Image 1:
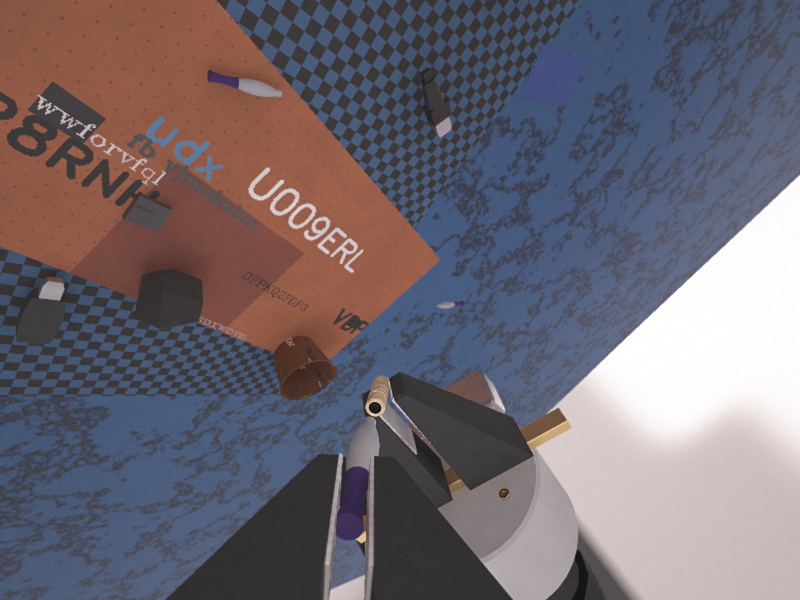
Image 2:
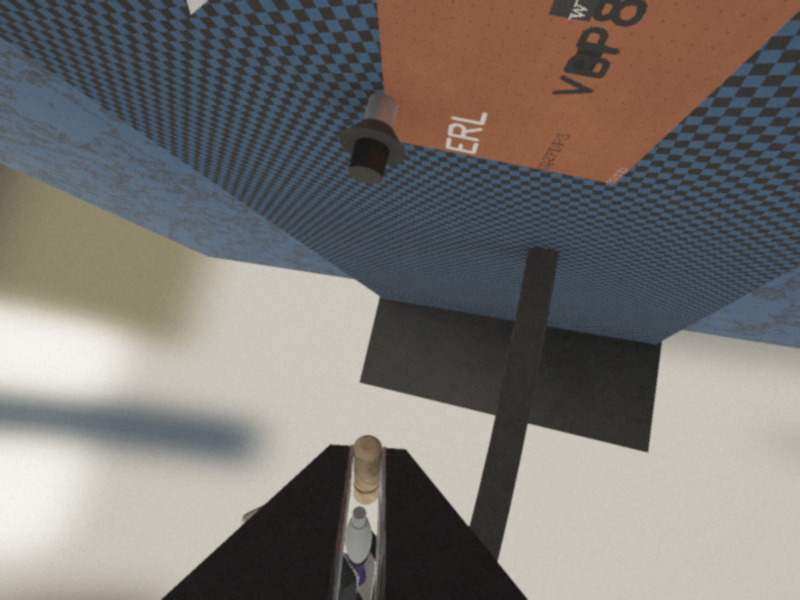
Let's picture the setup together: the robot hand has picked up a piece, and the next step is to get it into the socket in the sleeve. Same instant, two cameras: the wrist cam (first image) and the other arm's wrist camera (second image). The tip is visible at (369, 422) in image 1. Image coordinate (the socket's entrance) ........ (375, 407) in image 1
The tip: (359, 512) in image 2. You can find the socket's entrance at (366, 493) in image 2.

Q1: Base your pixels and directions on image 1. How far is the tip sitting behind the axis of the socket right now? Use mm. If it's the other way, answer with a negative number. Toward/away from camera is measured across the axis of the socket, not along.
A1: -3.3
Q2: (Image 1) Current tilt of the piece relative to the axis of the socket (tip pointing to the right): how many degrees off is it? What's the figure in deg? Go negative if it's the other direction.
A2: -2
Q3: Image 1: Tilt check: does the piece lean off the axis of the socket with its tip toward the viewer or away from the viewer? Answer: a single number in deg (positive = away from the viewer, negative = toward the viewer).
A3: -1
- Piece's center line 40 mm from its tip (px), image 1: (351, 508)
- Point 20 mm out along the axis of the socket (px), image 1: (367, 435)
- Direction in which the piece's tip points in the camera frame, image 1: [0.03, -0.23, 0.97]
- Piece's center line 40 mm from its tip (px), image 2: (357, 568)
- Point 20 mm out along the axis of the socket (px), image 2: (365, 525)
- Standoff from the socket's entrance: 17.3 mm
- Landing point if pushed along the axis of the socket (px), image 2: (359, 483)
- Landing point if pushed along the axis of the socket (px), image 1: (375, 399)
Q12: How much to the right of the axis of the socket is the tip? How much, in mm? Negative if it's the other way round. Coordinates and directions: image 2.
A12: -1.8
